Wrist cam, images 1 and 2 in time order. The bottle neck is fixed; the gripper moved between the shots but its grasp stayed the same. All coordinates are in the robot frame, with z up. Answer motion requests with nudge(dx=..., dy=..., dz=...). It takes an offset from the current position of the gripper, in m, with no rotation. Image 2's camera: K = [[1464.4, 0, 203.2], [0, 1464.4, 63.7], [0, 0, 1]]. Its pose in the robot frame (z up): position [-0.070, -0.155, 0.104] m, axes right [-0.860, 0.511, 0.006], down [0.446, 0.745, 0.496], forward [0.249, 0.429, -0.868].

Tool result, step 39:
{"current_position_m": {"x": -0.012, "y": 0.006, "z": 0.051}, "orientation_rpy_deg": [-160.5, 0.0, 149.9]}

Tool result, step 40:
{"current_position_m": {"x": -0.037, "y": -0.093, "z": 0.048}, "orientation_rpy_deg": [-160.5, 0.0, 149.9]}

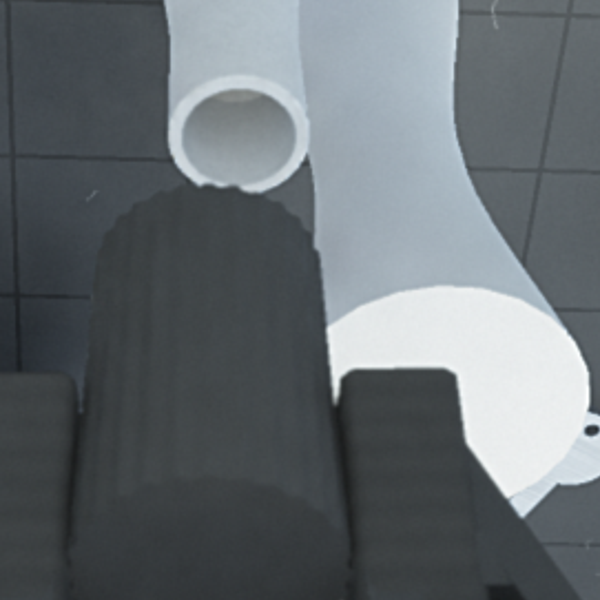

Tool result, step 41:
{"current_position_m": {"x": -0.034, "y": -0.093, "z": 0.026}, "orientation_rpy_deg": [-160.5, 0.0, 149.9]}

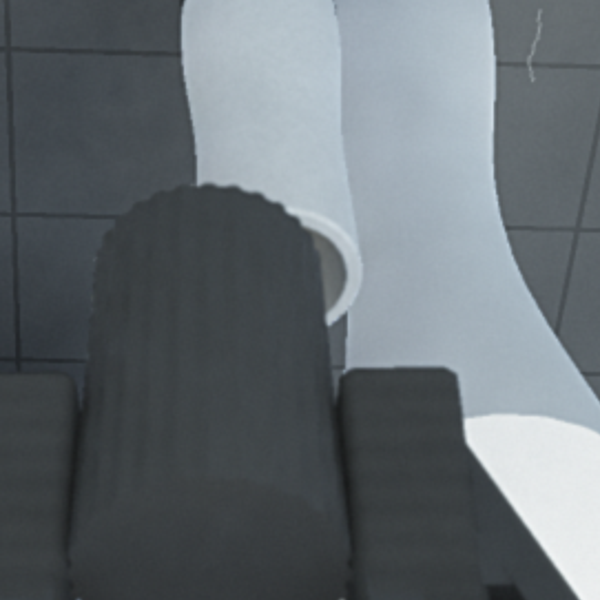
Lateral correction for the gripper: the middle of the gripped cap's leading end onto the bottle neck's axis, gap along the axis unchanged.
nudge(dx=-0.004, dy=0.004, dz=0.000)
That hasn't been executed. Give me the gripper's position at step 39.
{"x": -0.012, "y": 0.006, "z": 0.051}
